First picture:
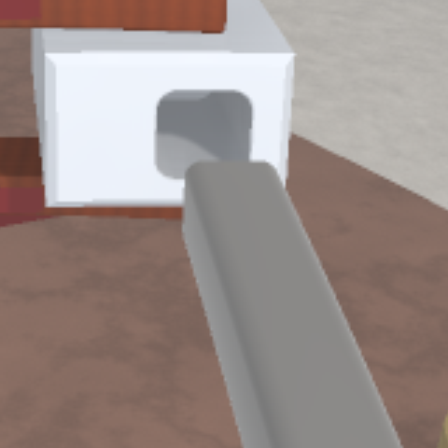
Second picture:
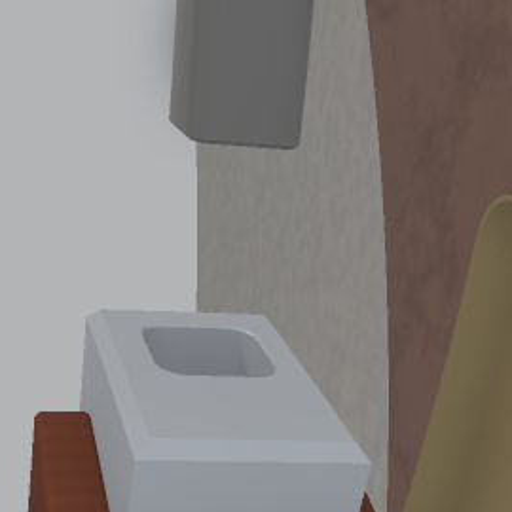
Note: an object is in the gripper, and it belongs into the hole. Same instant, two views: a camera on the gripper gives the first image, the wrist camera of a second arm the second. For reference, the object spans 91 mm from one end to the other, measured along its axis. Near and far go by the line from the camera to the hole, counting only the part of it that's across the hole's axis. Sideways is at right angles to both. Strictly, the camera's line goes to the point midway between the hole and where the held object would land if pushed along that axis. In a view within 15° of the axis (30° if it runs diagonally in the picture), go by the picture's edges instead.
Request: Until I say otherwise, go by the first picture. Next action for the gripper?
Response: It's lined up and straight, so guide it straight in.
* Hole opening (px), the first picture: (203, 136)
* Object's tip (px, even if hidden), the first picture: (229, 202)
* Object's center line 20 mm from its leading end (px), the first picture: (258, 278)
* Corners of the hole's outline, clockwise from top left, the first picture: (157, 91), (253, 91), (248, 179), (155, 179)
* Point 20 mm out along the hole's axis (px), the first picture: (226, 195)
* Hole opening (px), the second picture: (208, 348)
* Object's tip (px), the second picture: (232, 135)
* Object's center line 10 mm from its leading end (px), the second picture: (241, 30)
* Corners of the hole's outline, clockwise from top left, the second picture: (138, 323), (249, 327), (283, 376), (161, 373)
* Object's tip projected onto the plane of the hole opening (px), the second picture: (208, 348)
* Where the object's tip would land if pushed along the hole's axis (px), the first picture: (203, 136)
